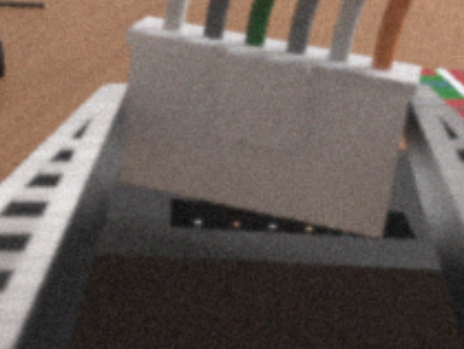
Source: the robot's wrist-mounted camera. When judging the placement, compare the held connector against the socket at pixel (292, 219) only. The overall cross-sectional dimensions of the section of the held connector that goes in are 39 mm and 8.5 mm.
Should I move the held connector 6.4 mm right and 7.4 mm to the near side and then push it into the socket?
Not yet. That move goes the wrong way. Swing the held connector's upper end 4° to the near side, pivoting on its bottom. Turn it 19° counterclockwise, as seen from its upper end. Move the held connector 6.4 mm right and 7.4 mm to the far side. Then push it straight in.
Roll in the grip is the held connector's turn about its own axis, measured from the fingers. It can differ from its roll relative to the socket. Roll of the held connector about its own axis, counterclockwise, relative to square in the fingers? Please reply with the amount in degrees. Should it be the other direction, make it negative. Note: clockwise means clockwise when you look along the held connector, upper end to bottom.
-12
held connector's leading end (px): (253, 198)
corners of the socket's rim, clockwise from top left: (169, 198), (403, 211), (417, 240), (169, 227)
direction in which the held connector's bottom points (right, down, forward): [-0.13, 0.93, 0.34]
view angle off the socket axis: 60°
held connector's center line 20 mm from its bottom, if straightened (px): (271, 74)
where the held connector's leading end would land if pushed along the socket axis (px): (248, 237)
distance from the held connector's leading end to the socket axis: 9.8 mm
